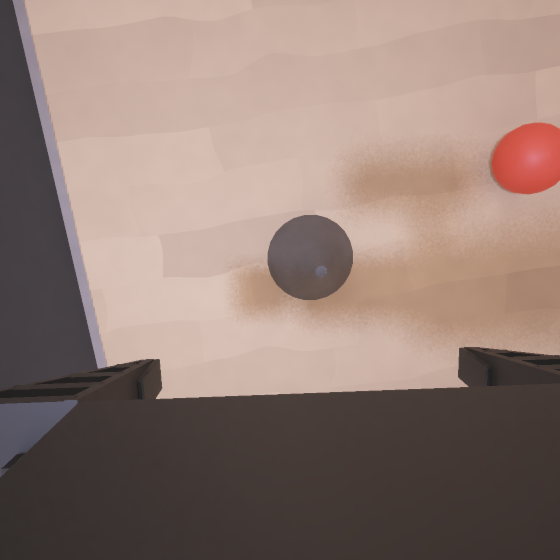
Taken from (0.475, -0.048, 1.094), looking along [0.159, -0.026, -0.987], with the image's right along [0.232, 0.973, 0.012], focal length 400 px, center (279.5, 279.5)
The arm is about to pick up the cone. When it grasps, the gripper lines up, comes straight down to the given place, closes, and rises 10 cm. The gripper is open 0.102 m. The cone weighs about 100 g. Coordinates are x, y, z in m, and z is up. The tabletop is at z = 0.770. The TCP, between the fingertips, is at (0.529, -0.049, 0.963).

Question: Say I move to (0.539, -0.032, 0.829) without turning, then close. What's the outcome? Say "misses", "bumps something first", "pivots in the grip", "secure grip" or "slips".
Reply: misses

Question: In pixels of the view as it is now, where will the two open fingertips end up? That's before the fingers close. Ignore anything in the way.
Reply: (244, 304) and (394, 298)

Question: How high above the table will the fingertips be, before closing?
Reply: 0.059 m

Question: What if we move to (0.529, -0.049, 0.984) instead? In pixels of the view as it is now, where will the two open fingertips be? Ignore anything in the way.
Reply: (141, 401) and (490, 388)

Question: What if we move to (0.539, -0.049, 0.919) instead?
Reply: (194, 356) and (418, 348)

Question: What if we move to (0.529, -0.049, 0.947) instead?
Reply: (173, 356) and (438, 346)
